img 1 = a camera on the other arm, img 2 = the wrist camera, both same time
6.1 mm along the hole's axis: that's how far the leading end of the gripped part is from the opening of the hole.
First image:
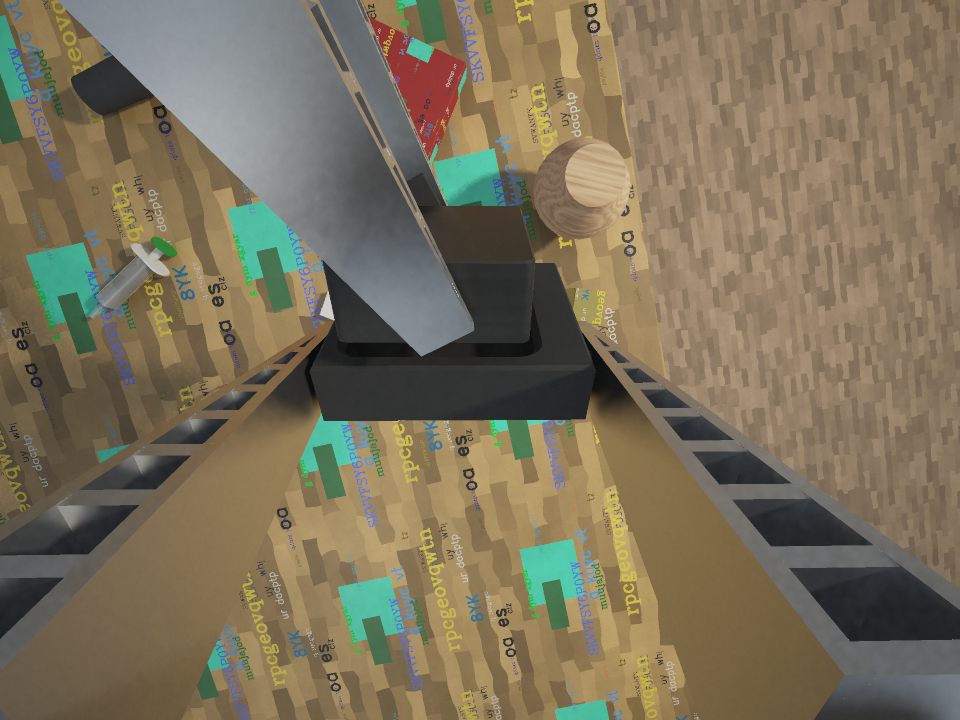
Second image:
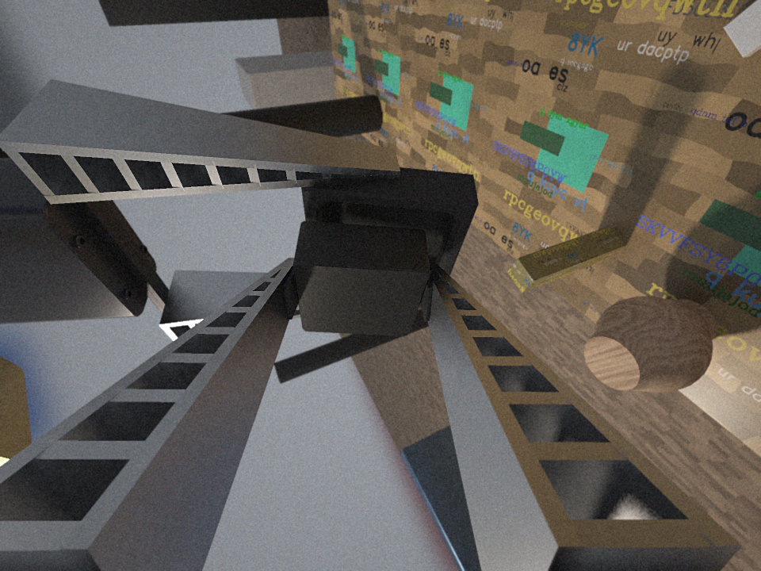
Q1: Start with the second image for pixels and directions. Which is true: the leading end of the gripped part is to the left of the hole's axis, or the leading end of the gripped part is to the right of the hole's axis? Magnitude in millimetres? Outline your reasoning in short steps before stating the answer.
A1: Leading end at [360, 264], hole at [383, 255]
Gap along the axis ≈ 6.1 mm
Pushed straight in, it lands at [361, 253]
Its miss has a component of 21.6 px to the left
Scale that way ≈ 2.29 px/mm
Offset = 21.6 / 2.29 = 9.4 mm
Final answer: 9.4 mm left
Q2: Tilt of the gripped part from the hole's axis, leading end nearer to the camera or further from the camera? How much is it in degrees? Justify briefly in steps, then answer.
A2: Leading end at [360, 264]
20 mm back along its center line: [359, 303]
If it were straight, that would be at [356, 303]
The difference has a component of 0.2 px nearer to the camera
At about 1.39 px/mm, that's 0.2 / 1.39 = 0.1 mm
Its tail end leans asin(0.1 / 20) = 0° that way
Final answer: 0°
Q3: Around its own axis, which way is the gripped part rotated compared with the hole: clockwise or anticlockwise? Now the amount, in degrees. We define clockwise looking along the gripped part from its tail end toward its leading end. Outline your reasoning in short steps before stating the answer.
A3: Across its leading end, its midline runs from [306, 260] to [414, 267]
Matched to the hole, that would run from [306, 261] to [414, 266]
So it's rolled about 1° clockwise
Final answer: 1° clockwise
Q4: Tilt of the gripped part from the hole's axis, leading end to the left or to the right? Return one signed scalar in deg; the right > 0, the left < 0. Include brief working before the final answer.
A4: Leading end at [360, 264]
20 mm back along its center line: [359, 303]
If it were straight, that would be at [356, 303]
The difference has a component of 2.6 px to the right
At about 2.56 px/mm, that's 2.6 / 2.56 = 1.0 mm
Its tail end leans asin(1.0 / 20) = 3° that way, so its leading end points to the left
Final answer: -3
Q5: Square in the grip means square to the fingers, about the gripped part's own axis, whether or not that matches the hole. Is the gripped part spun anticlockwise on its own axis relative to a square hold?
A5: no
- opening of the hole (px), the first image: [443, 304]
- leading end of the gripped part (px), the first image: [441, 301]
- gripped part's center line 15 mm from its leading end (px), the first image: [438, 250]
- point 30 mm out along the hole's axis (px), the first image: [439, 207]
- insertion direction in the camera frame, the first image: [-0.01, 0.80, 0.59]
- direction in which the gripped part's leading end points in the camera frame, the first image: [0.00, 0.83, 0.55]
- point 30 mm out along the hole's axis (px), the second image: [380, 314]
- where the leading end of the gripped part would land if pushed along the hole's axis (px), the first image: [441, 320]
